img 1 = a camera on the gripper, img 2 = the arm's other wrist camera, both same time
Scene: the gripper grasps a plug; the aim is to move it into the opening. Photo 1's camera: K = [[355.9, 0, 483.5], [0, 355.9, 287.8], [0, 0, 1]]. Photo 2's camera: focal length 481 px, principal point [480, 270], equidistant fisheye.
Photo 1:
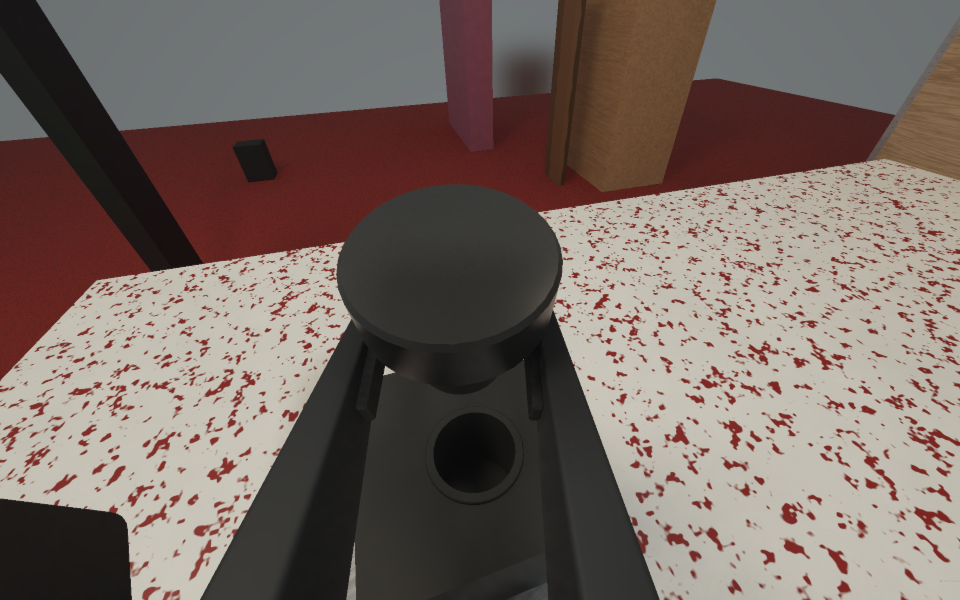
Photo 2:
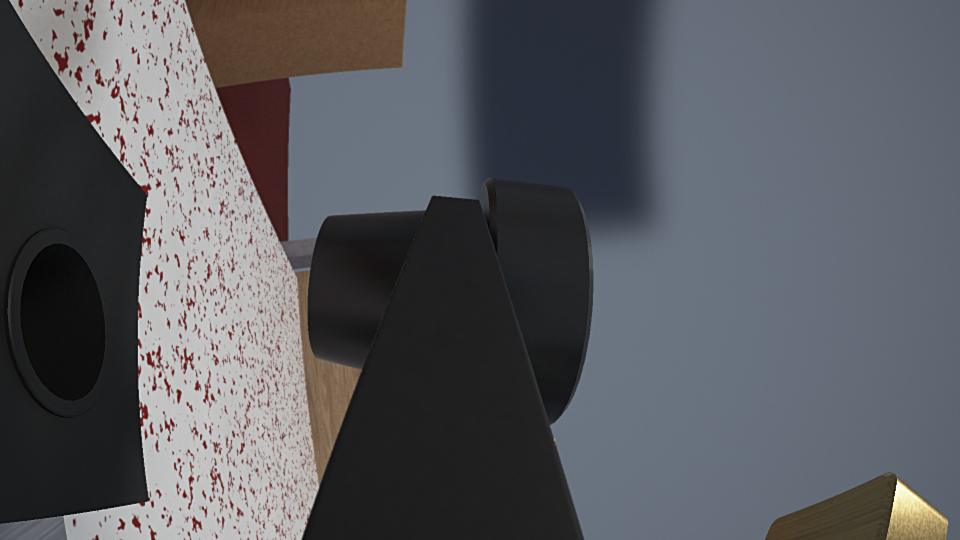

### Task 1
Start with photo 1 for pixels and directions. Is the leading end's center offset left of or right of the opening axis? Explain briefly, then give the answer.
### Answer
Leading end at [461, 351], opening at [474, 449]
Gap along the axis ≈ 57.6 mm
Pushed straight in, it lands at [471, 448]
Its miss has a component of 3.2 px left
Scale that way ≈ 2.56 px/mm
Offset = 3.2 / 2.56 = 1.2 mm
Final answer: left

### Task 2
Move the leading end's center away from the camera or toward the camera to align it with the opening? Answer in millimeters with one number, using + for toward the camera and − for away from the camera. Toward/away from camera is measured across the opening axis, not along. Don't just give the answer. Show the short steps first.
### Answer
Photo 1: leading end at [461, 351], opening at [474, 449]
Photo 2: leading end at [325, 287], opening at [67, 321]
Let g be the gap along the axis, d the offset away from photo 1's camera, and s the offset to the right in photo 1
s ≈ -1.3 mm
In photo 1 it looks 26.3 mm out along the axis: 0.45 g + 0.89 d + 0.01 s = 26.3
In photo 2 it looks 45.7 mm out along the axis: 0.8 g + 0.29 d + 0.52 s = 45.7
Solving: g = 57.9 mm, d = 0.3 mm
Final answer: 0.3

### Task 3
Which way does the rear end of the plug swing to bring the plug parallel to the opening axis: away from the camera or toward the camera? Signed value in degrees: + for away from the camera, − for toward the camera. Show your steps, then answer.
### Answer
If it were straight, the plug would be seen about 41° from end-on
It's seen about 28° from end-on
Its rear end leans 41 - 28 = 13° toward the camera, so its leading end points away from the camera
Final answer: 13
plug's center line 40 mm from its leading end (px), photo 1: [451, 257]
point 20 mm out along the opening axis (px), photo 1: [471, 421]
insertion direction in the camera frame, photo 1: [0.03, 0.78, 0.63]
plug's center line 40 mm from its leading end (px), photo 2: [542, 305]
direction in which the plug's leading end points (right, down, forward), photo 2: [-0.99, -0.09, -0.11]
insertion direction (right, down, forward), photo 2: [-0.97, 0.11, -0.23]
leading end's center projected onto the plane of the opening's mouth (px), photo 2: [64, 317]
